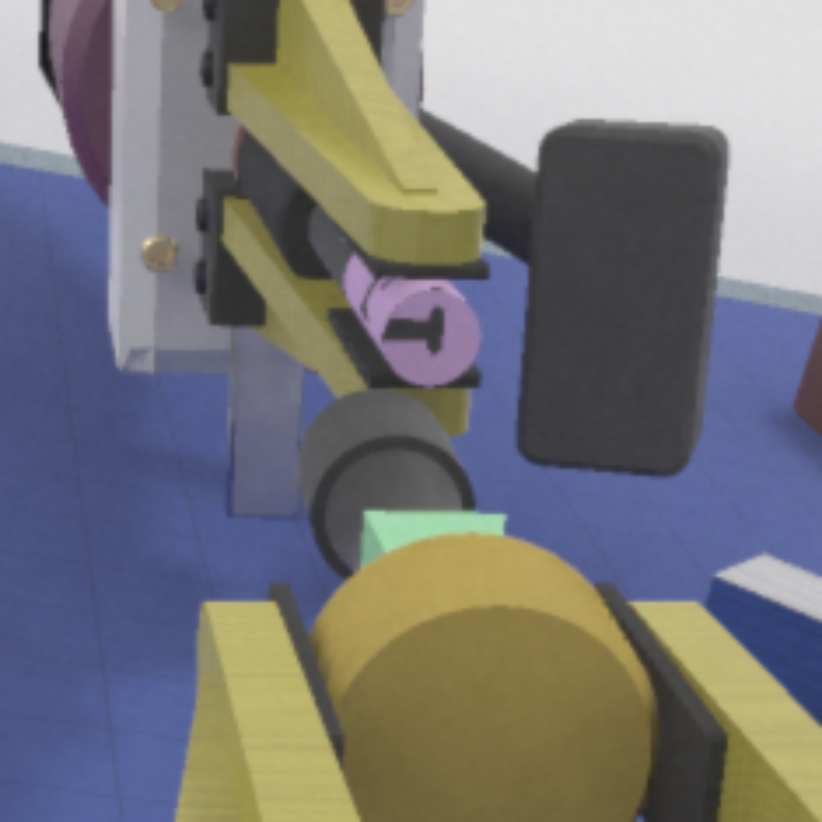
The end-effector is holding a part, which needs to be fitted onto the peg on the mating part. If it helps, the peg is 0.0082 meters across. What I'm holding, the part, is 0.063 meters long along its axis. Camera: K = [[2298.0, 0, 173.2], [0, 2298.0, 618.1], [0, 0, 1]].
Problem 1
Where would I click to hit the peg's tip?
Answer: (432, 338)

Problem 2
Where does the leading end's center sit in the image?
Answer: (373, 462)

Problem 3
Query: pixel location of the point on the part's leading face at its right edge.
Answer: (449, 461)

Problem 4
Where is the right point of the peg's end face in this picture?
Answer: (480, 337)

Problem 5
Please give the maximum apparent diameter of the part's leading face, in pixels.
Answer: 154 px

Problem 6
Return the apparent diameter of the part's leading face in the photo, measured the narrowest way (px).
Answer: 145 px

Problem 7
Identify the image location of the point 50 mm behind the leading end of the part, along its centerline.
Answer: (457, 679)

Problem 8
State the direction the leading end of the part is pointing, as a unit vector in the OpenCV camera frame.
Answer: [-0.03, -0.34, 0.94]

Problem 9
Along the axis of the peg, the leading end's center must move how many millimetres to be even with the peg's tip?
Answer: 0 mm

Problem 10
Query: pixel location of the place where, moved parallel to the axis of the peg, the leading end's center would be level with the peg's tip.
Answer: (372, 461)

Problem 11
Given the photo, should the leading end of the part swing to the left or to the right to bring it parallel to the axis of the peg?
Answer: left

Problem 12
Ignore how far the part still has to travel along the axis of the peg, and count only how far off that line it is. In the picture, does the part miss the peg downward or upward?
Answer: It misses downward in the picture.

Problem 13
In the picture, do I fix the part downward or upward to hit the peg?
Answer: Fix it upward in the picture.

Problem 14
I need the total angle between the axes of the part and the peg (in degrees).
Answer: 3°
